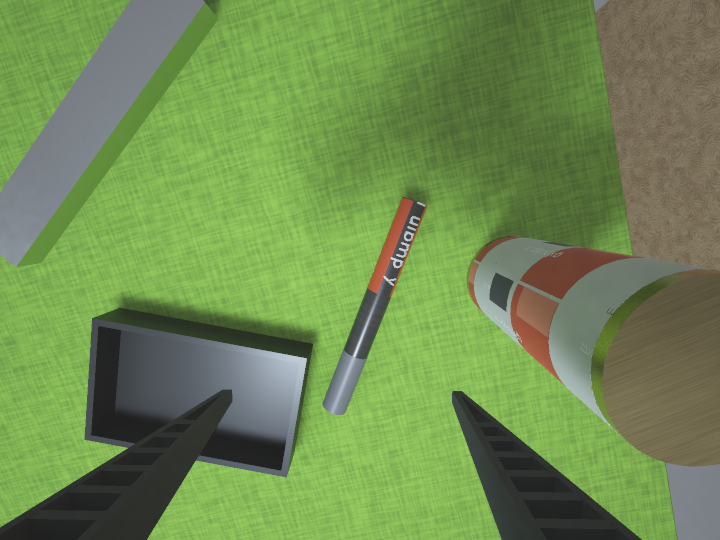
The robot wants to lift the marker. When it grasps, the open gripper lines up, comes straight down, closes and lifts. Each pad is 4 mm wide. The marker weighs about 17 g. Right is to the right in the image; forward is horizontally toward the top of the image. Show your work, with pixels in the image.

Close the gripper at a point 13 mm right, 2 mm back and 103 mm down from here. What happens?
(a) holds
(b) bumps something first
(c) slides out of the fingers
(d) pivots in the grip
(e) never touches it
Open fingertips: [316, 315] and [435, 315]
Their height above the table: 8 mm
Way in: a finger hits the can at [609, 416].
Answer: b
